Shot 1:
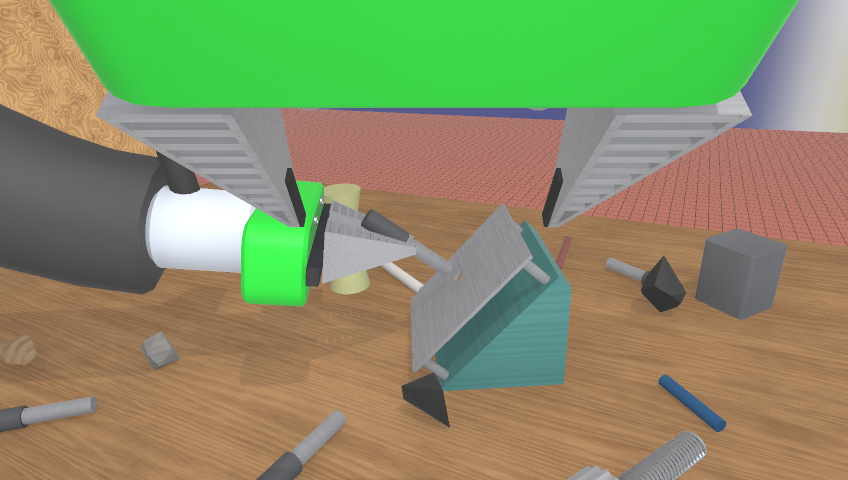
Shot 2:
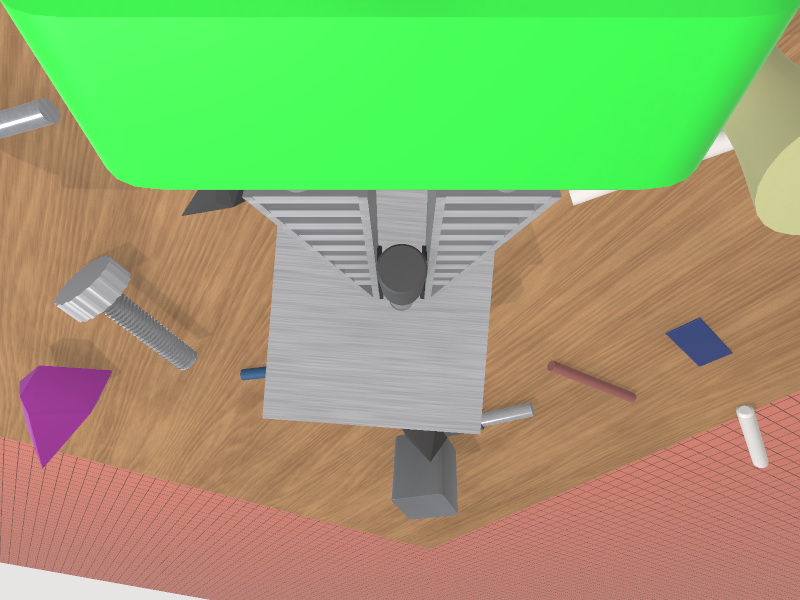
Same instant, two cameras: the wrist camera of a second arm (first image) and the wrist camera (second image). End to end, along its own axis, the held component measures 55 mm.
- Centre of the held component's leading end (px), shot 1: [448, 269]
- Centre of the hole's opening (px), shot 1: [458, 277]
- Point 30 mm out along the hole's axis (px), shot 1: [417, 245]
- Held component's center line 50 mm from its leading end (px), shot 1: [374, 222]
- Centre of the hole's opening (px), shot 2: [401, 298]
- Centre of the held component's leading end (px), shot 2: [401, 297]
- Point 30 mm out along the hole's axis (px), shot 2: [403, 295]
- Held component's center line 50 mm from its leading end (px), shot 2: [401, 272]
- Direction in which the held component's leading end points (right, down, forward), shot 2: [0.00, 0.08, 1.00]
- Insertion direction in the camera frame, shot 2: [-0.02, 0.00, 1.00]
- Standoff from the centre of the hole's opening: 7.2 mm
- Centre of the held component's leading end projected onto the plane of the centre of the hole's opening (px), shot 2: [401, 298]
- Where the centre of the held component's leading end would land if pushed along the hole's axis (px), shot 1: [457, 277]

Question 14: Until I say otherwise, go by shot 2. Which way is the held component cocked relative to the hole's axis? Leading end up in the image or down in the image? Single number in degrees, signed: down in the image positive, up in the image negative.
5

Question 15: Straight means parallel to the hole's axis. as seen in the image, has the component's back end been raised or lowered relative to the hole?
it's been raised.
